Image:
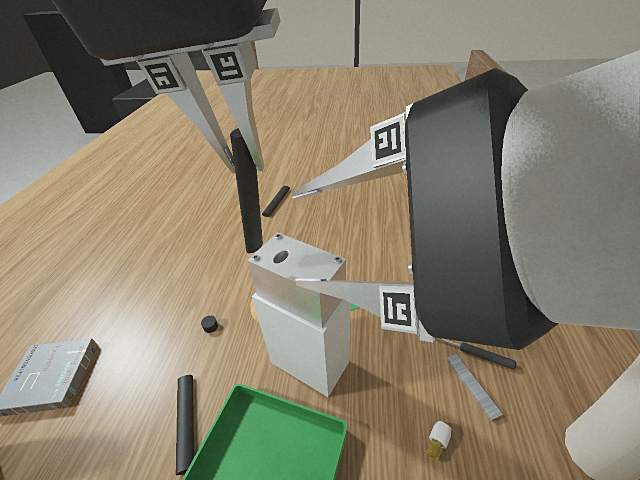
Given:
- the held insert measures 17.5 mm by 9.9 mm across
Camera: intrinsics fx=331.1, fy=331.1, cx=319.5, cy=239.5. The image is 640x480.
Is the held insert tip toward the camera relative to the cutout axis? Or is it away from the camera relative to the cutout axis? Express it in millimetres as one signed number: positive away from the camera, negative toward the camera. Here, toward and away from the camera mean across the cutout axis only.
-9

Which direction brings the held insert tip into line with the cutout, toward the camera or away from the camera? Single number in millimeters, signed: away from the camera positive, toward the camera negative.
9

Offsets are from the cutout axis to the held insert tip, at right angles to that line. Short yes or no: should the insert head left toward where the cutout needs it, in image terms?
No

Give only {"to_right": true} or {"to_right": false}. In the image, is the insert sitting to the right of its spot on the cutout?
{"to_right": false}

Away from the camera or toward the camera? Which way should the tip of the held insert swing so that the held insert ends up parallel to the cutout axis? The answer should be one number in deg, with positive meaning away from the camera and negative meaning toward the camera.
-5

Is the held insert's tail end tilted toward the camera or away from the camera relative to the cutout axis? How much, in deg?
toward, 5 degrees

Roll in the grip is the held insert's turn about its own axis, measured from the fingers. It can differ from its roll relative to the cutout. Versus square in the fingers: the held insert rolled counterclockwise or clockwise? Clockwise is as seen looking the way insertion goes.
clockwise

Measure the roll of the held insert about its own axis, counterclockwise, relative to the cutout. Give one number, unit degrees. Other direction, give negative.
0
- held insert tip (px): (254, 246)
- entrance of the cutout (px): (281, 256)
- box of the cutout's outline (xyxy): [273, 250, 288, 263]
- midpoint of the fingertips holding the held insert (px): (248, 170)
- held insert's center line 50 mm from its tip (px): (249, 197)
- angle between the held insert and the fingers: 16 degrees
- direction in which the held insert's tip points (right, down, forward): [-0.06, 0.71, 0.71]
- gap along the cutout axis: 26 mm
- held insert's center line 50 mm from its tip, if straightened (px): (242, 194)
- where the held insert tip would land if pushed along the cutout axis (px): (259, 268)
